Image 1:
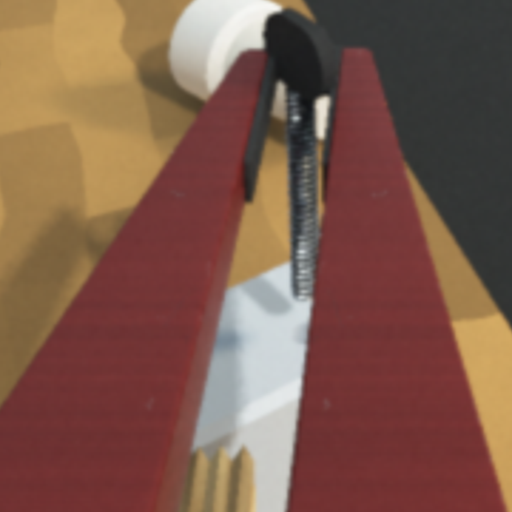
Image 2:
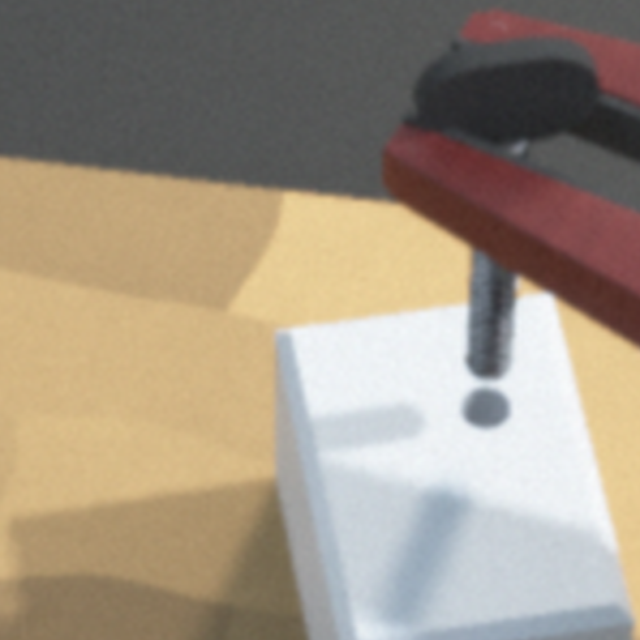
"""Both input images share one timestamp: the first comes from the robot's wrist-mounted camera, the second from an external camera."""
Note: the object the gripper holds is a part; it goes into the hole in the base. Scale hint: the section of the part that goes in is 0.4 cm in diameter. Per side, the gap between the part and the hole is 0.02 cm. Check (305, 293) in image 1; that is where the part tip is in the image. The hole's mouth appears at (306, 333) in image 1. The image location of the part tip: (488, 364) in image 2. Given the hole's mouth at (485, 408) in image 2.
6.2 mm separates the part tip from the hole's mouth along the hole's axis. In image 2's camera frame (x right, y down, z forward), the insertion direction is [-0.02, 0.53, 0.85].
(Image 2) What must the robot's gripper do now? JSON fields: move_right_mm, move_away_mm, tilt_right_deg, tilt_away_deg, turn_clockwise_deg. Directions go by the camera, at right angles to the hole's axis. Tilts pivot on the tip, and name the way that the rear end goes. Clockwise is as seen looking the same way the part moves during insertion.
{"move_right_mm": 0.0, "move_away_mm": 0.0, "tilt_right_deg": 0, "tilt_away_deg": 0, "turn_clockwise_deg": 0}
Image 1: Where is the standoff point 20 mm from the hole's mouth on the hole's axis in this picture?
(303, 200)
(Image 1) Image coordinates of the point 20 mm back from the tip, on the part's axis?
(302, 156)
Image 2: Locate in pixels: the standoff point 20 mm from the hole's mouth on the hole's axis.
(495, 260)
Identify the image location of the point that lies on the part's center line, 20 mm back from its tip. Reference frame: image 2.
(498, 211)
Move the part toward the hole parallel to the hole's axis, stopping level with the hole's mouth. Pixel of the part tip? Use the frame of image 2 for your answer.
(485, 408)
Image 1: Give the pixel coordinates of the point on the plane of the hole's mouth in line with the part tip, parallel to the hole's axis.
(306, 333)
